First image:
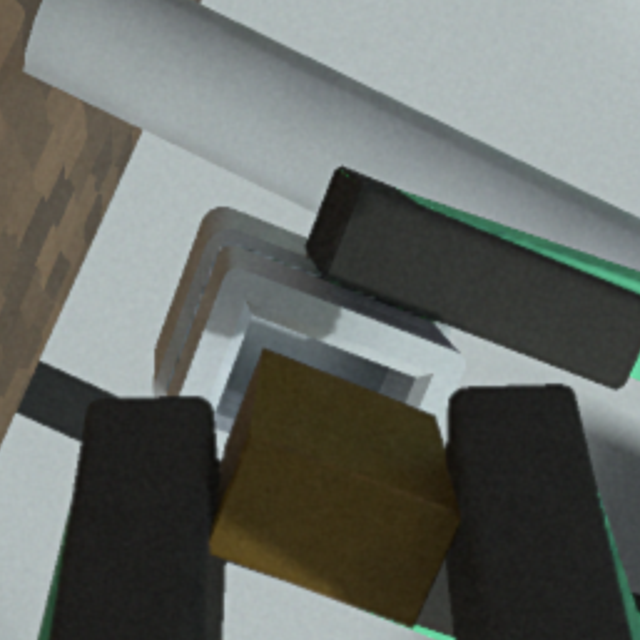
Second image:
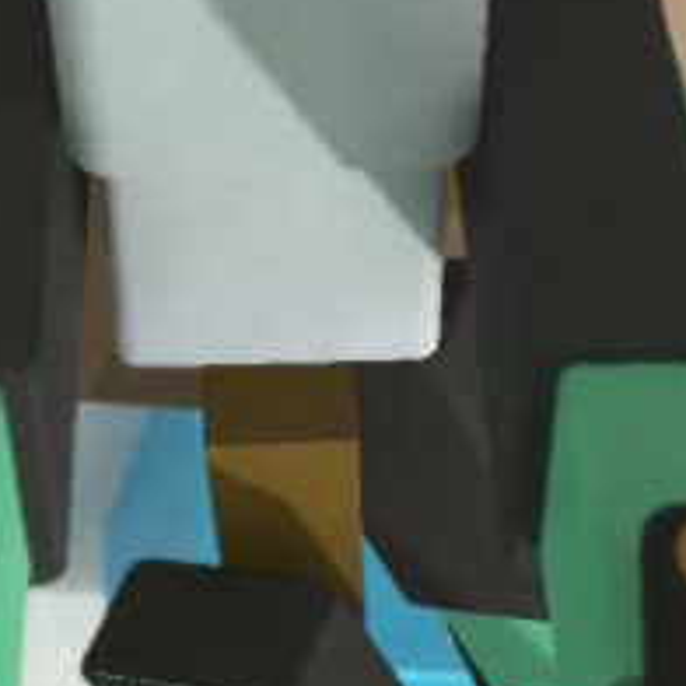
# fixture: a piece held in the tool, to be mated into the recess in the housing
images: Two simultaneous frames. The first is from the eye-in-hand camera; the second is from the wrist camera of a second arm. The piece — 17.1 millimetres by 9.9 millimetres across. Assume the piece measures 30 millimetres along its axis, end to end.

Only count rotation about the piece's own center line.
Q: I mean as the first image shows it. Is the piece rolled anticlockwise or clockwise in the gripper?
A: Clockwise
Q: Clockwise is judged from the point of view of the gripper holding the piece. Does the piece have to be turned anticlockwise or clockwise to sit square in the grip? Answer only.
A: Anticlockwise
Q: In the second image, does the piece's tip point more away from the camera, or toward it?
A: Toward
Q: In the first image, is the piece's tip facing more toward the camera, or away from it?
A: Away
